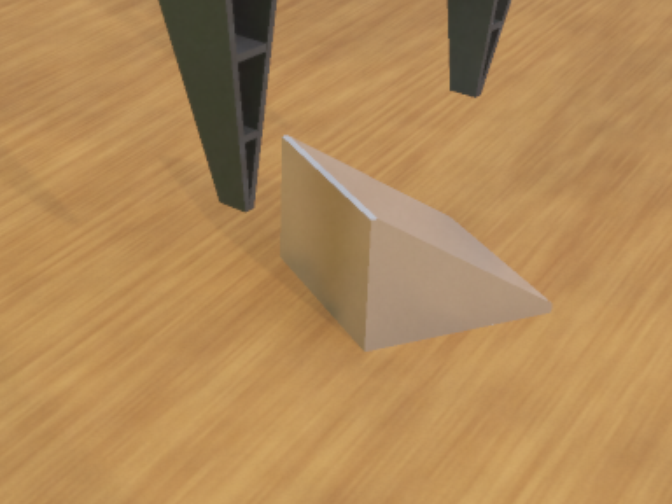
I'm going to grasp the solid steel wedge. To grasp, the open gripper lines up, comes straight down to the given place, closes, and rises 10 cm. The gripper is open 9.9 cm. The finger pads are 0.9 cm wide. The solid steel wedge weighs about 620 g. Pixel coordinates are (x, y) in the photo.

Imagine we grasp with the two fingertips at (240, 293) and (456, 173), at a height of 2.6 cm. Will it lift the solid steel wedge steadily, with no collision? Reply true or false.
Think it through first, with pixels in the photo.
Way in: clear.
The fingers overlap it by 1.5 cm from their tips.
They meet a corner or a slope.
That's too steep for friction to hold.
Answer: false
